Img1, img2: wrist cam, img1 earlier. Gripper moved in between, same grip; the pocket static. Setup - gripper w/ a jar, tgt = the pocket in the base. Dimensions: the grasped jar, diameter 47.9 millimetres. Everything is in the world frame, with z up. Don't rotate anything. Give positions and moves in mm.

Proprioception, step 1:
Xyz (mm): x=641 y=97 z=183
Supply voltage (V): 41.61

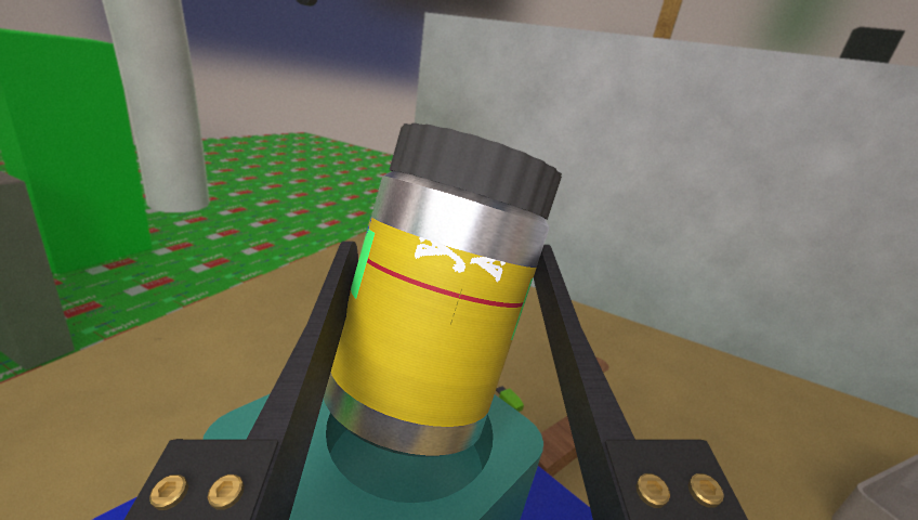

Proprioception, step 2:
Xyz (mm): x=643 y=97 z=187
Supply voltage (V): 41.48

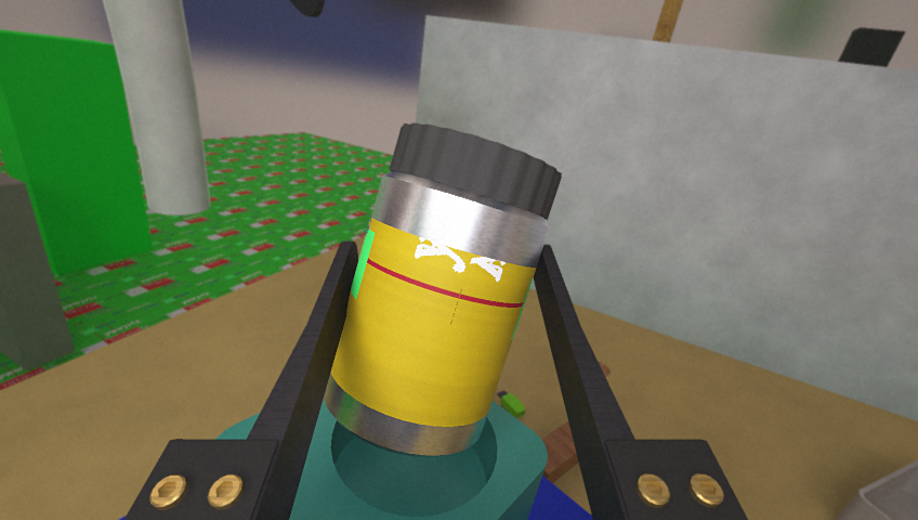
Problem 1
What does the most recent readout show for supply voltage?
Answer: 41.48 V
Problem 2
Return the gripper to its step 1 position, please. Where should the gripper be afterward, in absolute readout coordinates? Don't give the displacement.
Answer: x=641 y=97 z=183
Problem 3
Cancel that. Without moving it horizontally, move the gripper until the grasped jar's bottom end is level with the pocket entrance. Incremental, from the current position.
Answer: x=0 y=0 z=-11
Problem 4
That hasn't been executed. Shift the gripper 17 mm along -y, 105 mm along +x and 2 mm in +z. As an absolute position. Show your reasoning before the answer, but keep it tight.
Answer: Now at x=643 y=97 z=187
Move by x=105 y=-17 z=2
x: 643 + 105 = 748
y: 97 - 17 = 80
z: 187 + 2 = 189
So: x=748 y=80 z=189
